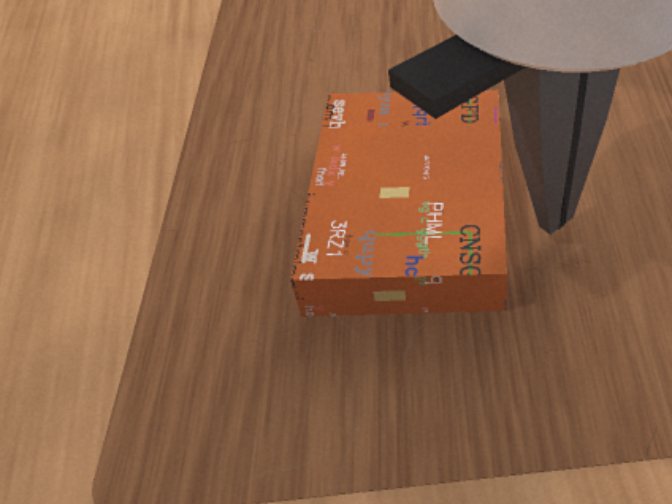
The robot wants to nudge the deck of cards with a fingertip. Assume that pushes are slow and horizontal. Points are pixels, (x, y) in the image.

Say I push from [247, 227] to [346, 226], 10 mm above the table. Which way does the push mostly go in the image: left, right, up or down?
right

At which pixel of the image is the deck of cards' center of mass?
[409, 192]

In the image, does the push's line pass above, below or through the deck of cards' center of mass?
Below it

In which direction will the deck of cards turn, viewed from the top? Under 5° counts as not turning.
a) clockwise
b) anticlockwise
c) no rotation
b
